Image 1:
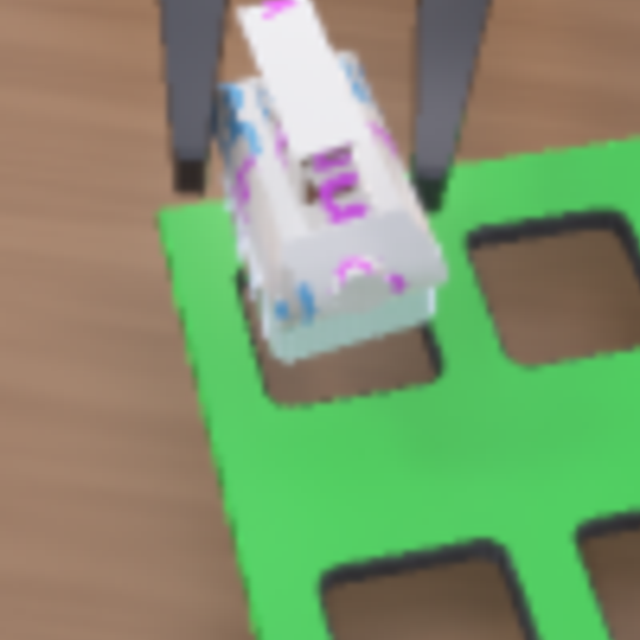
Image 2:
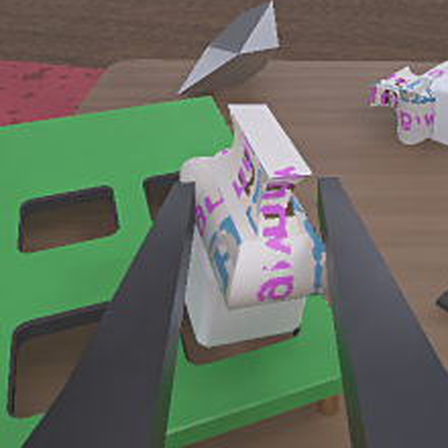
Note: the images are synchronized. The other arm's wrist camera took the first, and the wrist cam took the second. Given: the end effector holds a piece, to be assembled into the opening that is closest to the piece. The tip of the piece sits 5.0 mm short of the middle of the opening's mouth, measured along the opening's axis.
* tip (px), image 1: (335, 282)
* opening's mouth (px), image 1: (338, 321)
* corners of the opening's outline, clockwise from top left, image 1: (236, 268), (398, 242), (444, 377), (273, 406)
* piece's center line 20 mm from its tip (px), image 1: (319, 184)
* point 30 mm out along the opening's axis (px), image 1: (353, 180)
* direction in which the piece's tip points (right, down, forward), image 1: [0.14, 0.67, 0.73]
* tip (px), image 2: (236, 299)
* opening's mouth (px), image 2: (233, 309)
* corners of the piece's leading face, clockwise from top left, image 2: (176, 271), (266, 259), (299, 329), (200, 348)
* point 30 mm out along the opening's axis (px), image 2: (231, 191)
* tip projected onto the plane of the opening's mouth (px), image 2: (236, 318)
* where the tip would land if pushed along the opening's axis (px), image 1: (333, 304)

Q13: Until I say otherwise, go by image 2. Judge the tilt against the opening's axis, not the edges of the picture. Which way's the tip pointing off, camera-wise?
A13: Away from the camera.

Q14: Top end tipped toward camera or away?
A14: toward

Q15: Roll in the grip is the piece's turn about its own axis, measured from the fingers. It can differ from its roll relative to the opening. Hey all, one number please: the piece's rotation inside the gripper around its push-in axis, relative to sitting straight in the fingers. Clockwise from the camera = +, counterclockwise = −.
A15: -19°

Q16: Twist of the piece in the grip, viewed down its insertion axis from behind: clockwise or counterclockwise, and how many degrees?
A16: Counterclockwise 19°

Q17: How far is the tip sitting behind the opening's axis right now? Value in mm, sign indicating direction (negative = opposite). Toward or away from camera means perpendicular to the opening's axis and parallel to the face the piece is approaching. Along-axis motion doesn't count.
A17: -2.9

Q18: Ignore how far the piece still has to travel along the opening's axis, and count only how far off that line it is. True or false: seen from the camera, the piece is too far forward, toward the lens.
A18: True

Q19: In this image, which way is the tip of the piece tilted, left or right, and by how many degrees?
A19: Left, 10 degrees

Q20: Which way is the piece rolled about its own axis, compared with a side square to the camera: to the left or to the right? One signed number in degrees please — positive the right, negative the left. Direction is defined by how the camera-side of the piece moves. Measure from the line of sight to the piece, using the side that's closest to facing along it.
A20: 25

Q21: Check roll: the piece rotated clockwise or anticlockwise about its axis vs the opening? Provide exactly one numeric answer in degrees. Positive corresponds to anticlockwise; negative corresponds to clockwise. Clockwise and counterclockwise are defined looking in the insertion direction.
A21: 2

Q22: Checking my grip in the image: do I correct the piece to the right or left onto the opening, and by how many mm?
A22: Left, 0.7 mm

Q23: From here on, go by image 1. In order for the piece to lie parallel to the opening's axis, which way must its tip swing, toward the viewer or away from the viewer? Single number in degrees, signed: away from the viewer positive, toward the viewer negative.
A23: 1
